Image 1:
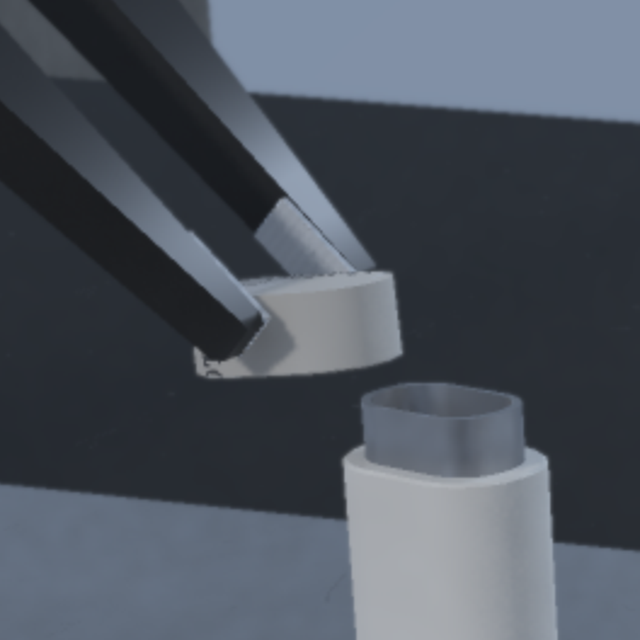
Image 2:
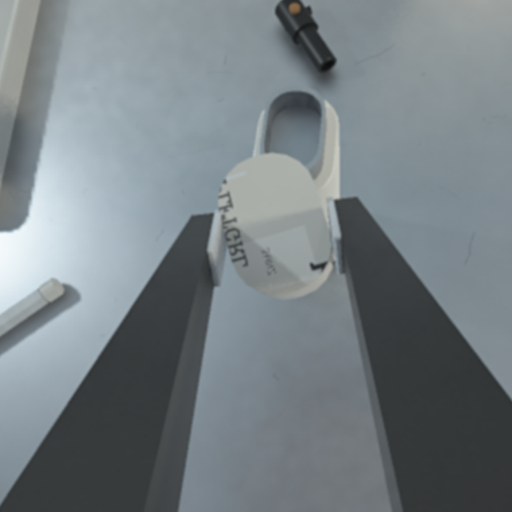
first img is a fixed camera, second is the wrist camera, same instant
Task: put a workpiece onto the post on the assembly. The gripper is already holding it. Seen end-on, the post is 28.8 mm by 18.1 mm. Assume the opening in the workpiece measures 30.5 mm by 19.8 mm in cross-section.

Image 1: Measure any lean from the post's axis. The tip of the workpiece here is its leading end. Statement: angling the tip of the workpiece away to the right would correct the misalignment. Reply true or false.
false
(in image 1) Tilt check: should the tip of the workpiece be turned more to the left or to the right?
left
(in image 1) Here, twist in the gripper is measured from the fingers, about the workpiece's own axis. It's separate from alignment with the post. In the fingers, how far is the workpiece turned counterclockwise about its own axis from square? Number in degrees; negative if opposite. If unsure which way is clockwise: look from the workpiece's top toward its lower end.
10
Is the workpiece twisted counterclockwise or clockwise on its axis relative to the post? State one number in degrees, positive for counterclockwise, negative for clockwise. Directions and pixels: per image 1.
22
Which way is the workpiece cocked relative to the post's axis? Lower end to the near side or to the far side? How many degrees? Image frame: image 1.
Near side, 6 degrees
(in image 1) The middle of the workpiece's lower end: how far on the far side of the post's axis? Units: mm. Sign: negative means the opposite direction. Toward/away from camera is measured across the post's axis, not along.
23
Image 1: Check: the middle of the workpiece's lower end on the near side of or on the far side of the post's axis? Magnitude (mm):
Far side, 23 mm
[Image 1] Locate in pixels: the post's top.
(441, 400)
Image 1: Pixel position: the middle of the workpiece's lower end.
(299, 363)
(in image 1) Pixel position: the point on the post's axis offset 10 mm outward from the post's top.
(437, 341)
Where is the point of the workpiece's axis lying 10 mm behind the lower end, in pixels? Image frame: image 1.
(292, 306)
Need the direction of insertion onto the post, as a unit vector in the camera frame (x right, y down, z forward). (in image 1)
[0.02, 0.95, 0.30]
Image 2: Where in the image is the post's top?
(293, 128)
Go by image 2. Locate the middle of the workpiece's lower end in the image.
(281, 232)
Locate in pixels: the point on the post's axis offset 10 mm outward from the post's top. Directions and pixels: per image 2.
(290, 111)
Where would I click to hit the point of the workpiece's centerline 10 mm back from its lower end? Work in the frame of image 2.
(275, 224)
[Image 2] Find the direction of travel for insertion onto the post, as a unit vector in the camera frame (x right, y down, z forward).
[0.13, 0.37, 0.92]
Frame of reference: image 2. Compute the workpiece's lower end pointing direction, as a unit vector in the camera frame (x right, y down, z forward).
[0.18, 0.27, 0.95]
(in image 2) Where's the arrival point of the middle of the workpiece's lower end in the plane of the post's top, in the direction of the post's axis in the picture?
(282, 234)
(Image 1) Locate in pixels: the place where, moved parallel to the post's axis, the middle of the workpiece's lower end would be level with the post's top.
(300, 376)
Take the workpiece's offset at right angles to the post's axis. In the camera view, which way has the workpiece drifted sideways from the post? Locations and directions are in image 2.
To the left
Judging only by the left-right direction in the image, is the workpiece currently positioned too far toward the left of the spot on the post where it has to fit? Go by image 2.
Yes
